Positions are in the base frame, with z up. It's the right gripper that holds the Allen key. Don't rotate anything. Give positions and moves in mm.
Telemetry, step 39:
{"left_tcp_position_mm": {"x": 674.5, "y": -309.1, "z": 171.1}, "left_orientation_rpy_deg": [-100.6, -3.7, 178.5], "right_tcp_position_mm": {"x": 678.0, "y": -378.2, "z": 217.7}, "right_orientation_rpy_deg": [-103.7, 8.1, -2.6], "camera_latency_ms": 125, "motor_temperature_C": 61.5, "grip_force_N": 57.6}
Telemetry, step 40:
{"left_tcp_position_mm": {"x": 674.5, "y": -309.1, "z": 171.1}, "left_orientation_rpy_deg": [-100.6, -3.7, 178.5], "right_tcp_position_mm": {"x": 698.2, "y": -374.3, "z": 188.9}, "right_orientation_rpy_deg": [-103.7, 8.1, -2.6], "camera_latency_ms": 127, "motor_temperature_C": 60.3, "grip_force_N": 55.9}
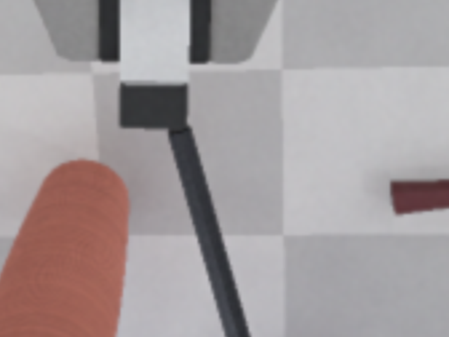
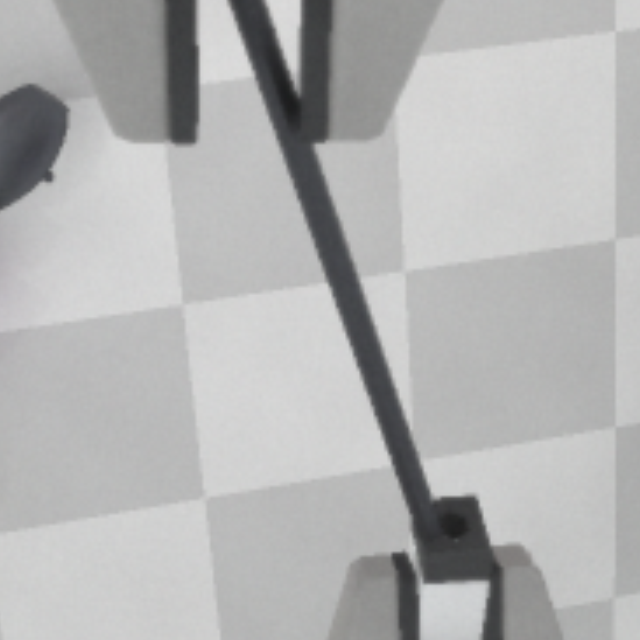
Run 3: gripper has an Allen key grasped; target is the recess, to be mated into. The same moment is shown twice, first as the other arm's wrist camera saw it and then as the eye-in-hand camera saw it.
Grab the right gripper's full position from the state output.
{"x": 698.2, "y": -374.3, "z": 188.9}

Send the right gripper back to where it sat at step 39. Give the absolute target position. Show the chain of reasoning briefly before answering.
Now at {"x": 698.2, "y": -374.3, "z": 188.9}
Move by {"x": -20.2, "y": -3.9, "z": 28.8}
x: 698.2 - 20.2 = 678.0
y: -374.3 - 3.9 = -378.2
z: 188.9 + 28.8 = 217.7
Answer: {"x": 678.0, "y": -378.2, "z": 217.7}
